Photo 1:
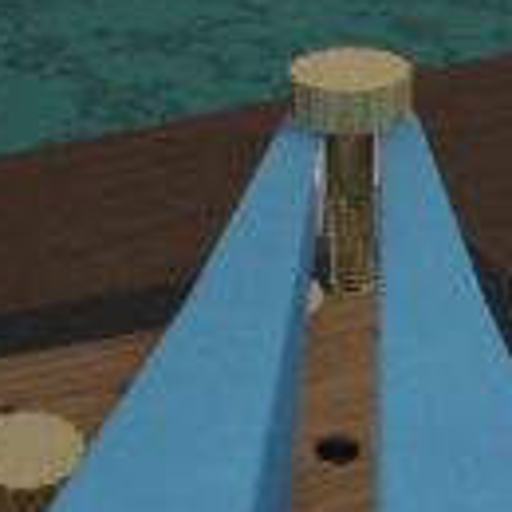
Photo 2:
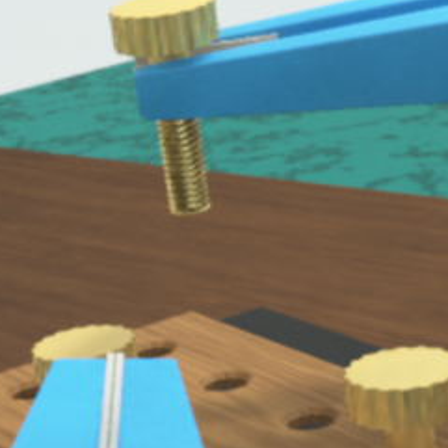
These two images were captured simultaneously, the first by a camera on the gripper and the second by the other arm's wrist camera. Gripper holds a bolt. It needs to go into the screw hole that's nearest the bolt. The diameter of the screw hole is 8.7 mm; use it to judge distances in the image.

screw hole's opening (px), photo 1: (336, 444)
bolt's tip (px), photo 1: (353, 283)
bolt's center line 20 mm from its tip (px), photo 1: (351, 179)
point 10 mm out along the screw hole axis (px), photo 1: (340, 404)
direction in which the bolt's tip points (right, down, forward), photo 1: [0.00, 0.93, 0.38]
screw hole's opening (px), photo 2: (225, 381)
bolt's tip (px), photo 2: (190, 208)
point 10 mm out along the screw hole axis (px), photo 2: (218, 333)
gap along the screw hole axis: 35.5 mm
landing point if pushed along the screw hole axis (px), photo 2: (215, 382)
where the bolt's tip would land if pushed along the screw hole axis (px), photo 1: (337, 437)
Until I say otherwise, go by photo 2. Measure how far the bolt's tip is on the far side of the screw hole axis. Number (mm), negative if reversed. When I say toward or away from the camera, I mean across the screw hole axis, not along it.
0.1
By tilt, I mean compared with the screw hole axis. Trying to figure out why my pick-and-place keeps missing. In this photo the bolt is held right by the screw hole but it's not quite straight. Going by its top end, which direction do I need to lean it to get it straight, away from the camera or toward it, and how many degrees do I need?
Away from the camera, 6°
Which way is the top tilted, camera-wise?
Toward the camera.
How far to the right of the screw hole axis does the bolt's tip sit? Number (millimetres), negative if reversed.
-1.9
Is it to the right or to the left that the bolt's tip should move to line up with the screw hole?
right
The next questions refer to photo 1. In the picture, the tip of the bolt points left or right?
right
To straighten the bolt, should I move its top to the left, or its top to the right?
Top to the right
